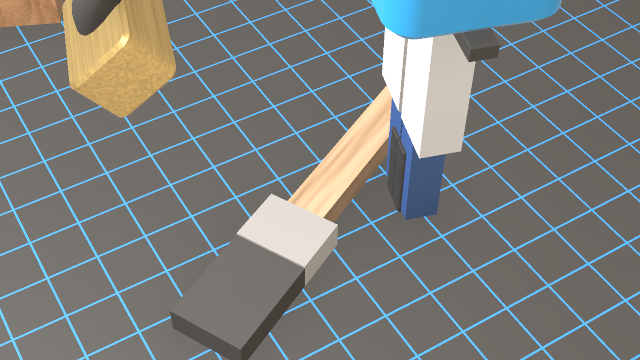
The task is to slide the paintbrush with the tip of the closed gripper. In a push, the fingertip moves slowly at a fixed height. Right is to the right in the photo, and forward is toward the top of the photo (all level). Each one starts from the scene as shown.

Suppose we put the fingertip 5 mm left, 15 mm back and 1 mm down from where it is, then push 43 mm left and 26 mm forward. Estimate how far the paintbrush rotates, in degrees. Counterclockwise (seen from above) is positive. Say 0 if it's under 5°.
26

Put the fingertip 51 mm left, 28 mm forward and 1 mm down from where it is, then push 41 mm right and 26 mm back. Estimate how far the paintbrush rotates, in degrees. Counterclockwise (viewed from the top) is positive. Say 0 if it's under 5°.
-31

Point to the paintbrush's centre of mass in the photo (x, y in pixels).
(312, 209)

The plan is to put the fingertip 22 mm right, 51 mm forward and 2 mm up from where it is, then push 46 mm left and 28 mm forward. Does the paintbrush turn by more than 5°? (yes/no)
yes

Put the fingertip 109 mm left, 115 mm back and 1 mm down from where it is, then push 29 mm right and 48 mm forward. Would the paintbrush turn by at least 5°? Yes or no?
No

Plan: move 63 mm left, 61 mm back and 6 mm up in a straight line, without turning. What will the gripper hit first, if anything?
The paintbrush

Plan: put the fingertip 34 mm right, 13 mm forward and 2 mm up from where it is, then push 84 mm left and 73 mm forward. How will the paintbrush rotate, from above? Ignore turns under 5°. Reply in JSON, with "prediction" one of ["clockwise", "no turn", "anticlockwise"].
{"prediction": "anticlockwise"}

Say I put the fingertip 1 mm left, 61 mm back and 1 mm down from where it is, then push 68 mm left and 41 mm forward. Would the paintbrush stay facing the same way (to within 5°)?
No

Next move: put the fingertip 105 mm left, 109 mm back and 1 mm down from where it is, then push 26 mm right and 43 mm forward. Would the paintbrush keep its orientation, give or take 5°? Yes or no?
Yes

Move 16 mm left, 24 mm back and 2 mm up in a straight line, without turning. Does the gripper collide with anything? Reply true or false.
false
